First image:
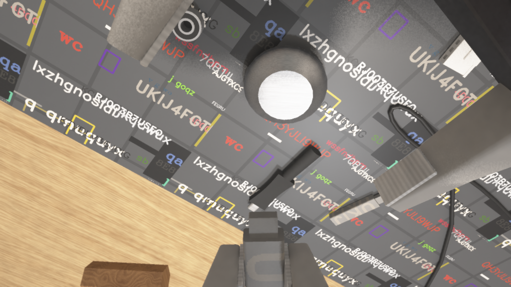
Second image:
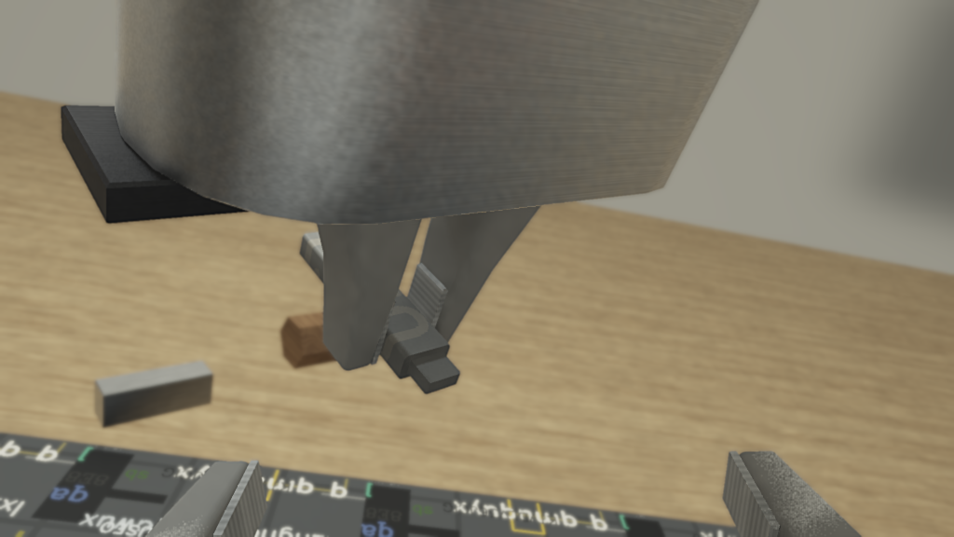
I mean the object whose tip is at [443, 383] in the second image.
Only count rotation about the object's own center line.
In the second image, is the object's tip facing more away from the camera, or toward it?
toward
